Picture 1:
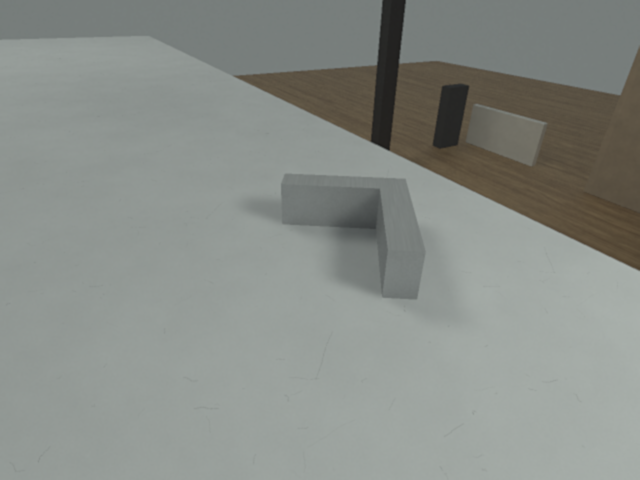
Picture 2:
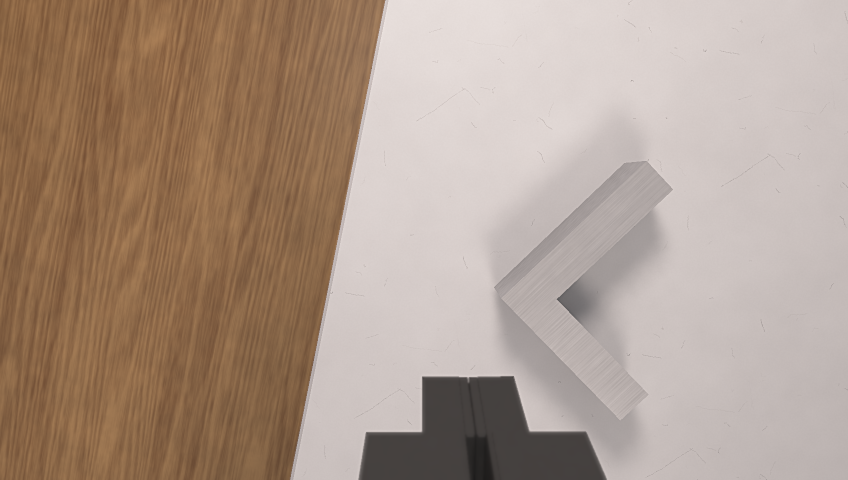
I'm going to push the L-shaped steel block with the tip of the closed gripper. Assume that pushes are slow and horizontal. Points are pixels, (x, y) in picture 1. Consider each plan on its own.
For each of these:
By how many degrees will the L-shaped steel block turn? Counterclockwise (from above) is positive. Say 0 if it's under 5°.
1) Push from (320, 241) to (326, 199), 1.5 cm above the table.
-30
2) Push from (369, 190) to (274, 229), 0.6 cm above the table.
36
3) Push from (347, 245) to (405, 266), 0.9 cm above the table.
21
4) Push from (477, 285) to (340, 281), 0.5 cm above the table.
-43
